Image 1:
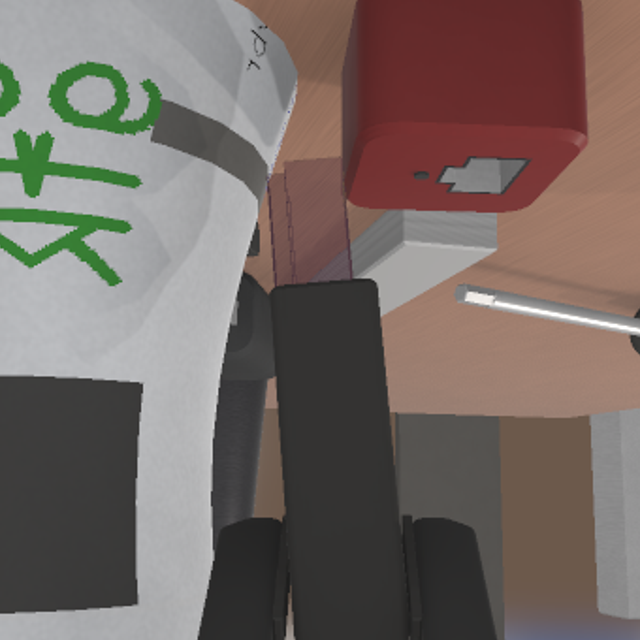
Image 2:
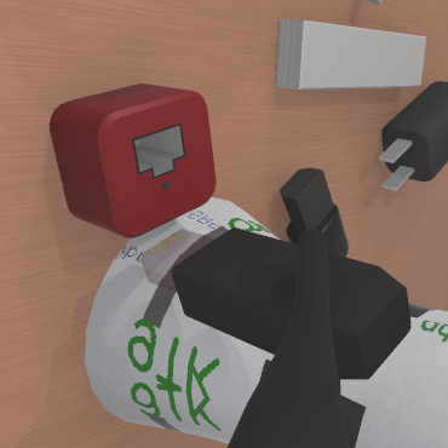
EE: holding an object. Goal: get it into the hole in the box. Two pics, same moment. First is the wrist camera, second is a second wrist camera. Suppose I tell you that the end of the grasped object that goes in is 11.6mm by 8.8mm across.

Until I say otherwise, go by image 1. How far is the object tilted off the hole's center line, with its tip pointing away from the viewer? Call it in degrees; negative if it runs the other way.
2
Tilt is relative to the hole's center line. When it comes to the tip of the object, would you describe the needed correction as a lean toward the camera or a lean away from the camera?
Toward
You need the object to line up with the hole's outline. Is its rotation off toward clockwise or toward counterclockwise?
It's off toward counterclockwise.
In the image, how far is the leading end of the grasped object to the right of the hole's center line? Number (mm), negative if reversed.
-21
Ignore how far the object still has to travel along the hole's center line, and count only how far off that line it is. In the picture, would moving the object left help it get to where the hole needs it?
No
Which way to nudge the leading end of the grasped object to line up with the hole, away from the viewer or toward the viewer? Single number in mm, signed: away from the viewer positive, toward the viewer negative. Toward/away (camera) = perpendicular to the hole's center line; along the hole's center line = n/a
9
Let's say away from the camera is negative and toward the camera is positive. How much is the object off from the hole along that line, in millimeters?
+9 mm
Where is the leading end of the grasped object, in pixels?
[314, 177]
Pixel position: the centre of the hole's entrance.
[486, 176]
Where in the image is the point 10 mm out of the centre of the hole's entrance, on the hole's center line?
[488, 252]
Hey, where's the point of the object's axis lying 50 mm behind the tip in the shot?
[351, 614]
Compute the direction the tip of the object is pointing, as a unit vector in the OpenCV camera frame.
[-0.09, -0.98, 0.19]
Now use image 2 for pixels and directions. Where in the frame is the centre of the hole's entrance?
[160, 148]
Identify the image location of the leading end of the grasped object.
[164, 254]
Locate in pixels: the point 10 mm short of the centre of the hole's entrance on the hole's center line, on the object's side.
[192, 156]
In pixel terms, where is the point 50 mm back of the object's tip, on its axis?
[350, 319]
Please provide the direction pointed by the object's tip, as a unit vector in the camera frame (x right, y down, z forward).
[-0.77, -0.13, 0.62]
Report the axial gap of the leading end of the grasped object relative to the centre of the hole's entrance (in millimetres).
3 mm
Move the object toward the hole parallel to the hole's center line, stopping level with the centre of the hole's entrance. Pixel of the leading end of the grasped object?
[156, 250]
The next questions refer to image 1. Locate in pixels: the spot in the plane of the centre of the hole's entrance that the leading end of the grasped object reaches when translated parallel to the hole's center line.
[314, 154]
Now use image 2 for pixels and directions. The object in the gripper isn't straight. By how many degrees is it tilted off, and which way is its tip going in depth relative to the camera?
5°, tip away from the camera
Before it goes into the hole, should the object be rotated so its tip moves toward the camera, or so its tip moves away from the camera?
It should be rotated so its tip moves toward the camera.
